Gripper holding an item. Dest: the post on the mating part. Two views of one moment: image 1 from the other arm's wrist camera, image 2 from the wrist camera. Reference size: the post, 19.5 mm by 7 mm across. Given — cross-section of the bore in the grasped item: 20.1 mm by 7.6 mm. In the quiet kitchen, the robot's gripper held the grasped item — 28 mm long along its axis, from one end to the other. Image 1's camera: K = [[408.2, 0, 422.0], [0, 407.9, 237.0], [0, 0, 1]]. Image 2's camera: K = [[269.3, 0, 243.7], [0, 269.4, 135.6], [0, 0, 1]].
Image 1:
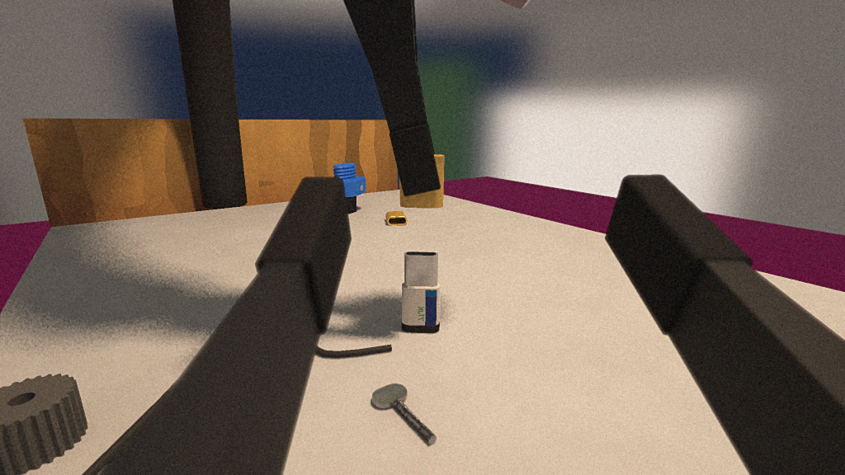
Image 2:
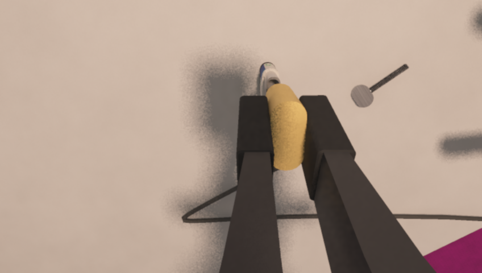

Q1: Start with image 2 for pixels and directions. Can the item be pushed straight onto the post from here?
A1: Yes. It's lined up and straight, so slide it straight on.
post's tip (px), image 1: (421, 253)
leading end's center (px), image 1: (421, 206)
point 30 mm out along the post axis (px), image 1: (421, 201)
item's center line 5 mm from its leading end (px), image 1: (421, 197)
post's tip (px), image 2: (273, 96)
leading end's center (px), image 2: (278, 112)
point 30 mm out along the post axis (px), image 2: (279, 113)
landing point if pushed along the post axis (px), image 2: (273, 96)
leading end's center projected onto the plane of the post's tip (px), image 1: (421, 253)
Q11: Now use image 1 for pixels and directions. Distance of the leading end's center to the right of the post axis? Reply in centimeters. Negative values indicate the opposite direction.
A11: 0.00
